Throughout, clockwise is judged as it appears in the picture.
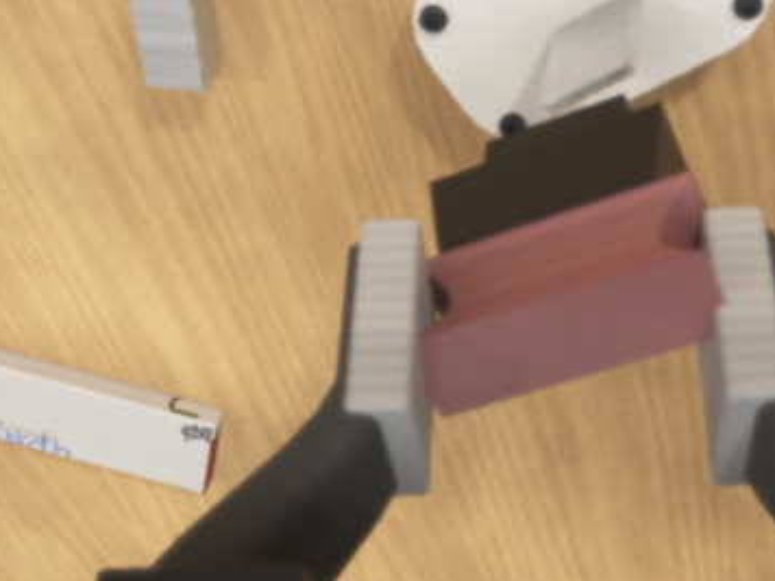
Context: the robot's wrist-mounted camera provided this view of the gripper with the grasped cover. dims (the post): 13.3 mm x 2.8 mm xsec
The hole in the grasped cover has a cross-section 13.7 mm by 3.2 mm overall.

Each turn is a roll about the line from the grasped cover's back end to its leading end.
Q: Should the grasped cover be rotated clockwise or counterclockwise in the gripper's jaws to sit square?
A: clockwise
